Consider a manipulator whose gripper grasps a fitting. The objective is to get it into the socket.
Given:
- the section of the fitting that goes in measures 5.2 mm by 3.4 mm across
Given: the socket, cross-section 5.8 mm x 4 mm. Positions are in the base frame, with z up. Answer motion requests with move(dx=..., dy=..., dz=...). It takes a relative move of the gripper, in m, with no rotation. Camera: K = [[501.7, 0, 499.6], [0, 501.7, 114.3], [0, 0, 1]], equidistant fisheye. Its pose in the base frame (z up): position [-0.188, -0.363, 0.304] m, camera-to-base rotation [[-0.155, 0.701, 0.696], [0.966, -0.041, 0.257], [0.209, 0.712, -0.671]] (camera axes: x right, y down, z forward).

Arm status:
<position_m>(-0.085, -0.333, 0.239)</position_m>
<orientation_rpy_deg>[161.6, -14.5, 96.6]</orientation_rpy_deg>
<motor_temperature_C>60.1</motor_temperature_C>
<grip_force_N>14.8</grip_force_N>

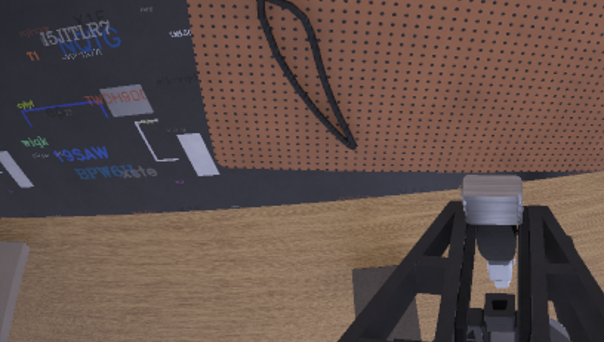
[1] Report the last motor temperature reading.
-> 60.1 C
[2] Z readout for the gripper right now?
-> 0.239
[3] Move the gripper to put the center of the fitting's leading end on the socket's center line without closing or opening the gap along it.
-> move(dx=0.000, dy=-0.001, dz=-0.001)
